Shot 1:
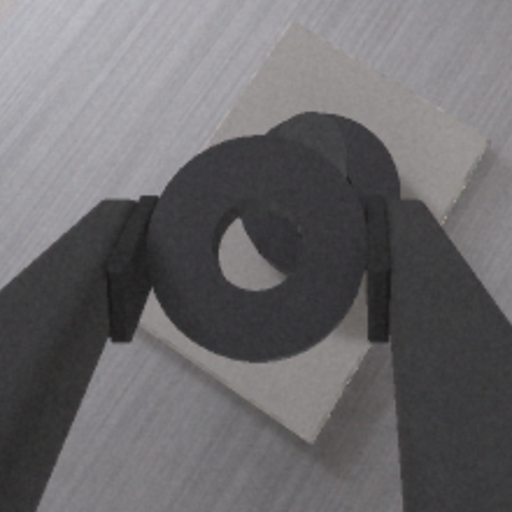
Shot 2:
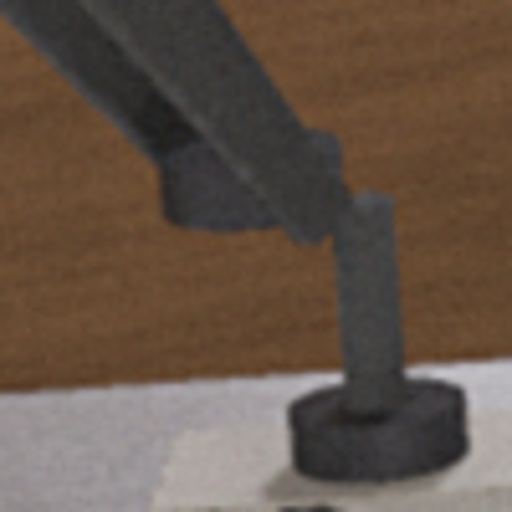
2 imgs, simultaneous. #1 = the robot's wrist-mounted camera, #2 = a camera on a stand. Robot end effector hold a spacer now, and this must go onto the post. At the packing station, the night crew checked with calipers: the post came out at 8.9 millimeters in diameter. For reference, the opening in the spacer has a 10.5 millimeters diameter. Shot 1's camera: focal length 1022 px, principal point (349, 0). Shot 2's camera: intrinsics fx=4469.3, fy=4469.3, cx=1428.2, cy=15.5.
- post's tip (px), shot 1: (310, 144)
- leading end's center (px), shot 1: (261, 253)
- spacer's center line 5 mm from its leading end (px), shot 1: (259, 247)
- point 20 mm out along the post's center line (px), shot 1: (302, 100)
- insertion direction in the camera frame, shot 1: [0.01, 0.38, 0.93]
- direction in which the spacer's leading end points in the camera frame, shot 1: [-0.02, 0.36, 0.93]
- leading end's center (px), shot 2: (254, 207)
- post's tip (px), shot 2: (361, 200)
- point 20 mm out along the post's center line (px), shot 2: (350, 65)
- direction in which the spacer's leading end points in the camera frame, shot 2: [0.02, 0.97, 0.24]
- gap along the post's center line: 1 mm
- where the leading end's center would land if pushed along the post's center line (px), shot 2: (254, 211)
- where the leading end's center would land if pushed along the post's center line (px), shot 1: (262, 253)
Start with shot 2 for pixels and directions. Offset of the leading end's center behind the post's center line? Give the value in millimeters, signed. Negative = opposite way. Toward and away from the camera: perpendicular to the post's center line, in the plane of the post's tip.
-1
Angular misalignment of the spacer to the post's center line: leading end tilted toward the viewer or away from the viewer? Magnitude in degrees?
away, 2 degrees
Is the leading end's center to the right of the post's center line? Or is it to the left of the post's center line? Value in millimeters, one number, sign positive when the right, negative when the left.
-15
